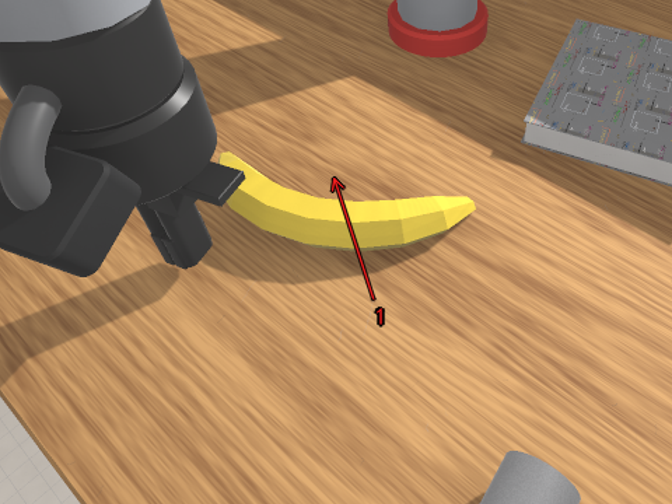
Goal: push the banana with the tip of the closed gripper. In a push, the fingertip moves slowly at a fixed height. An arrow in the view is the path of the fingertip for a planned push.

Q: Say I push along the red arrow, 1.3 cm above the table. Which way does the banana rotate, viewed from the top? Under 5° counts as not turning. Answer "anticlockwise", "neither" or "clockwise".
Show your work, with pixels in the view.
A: The push goes from (373, 299) to (334, 178).
In the view, it goes mostly up.
The center of mass is at (323, 210).
The push's line passes right of the center of mass.
Pushing up, right of the center of mass, turns it counterclockwise.
Answer: anticlockwise
